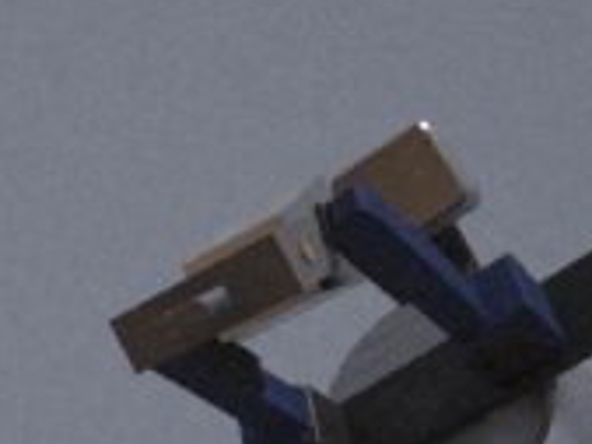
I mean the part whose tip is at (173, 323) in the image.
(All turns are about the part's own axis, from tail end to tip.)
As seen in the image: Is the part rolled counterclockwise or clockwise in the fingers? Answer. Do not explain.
Clockwise
